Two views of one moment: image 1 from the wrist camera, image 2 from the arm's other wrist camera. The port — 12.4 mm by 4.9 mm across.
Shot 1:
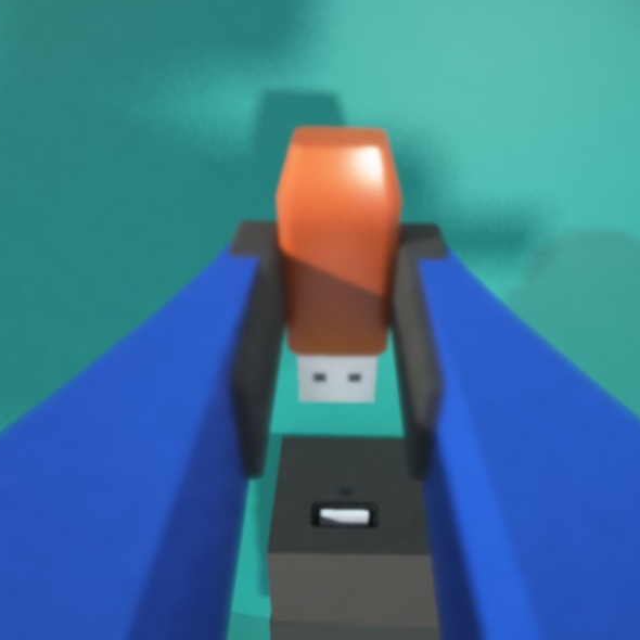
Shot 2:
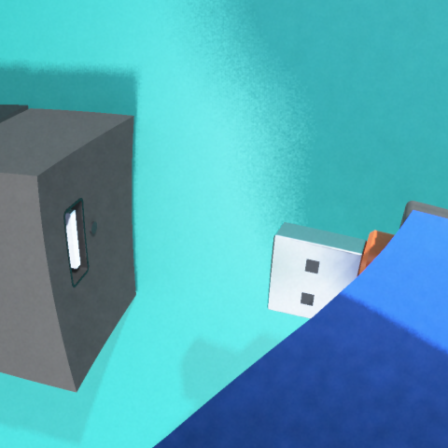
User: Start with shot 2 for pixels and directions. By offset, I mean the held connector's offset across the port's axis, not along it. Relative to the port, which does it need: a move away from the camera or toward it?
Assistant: away

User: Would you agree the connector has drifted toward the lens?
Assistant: Yes

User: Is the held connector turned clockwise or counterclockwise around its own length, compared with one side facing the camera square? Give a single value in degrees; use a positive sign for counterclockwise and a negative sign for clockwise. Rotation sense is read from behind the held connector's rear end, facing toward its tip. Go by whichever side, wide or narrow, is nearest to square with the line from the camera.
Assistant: 32

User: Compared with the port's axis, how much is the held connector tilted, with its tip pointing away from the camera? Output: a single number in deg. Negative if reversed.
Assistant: 5

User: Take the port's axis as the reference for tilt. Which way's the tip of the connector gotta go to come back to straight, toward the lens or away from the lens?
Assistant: Toward

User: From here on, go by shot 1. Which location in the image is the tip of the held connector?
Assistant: x=337, y=392

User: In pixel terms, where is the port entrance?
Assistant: x=344, y=514

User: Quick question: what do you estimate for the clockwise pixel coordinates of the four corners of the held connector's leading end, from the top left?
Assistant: x=301, y=382, x=373, y=383, x=374, y=403, x=299, y=402

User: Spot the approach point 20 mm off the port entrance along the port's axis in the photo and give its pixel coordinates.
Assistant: x=348, y=443

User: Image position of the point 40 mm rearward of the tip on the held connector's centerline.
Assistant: x=340, y=147

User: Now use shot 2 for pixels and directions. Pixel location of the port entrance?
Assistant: x=76, y=243

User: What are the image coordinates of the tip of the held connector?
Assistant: x=274, y=266

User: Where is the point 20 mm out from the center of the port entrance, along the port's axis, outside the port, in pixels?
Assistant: x=191, y=263

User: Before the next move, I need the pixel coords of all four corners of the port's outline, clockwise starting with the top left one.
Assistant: x=64, y=213, x=81, y=199, x=87, y=269, x=73, y=286

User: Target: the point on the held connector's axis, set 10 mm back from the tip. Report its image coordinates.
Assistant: x=343, y=281

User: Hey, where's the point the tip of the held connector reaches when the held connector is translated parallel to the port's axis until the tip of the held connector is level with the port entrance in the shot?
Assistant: x=72, y=231

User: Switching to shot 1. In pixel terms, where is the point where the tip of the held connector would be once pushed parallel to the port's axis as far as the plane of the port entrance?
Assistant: x=332, y=517

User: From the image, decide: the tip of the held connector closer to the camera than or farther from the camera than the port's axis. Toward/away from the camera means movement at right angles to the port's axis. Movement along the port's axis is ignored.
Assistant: closer

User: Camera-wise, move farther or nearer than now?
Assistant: Farther
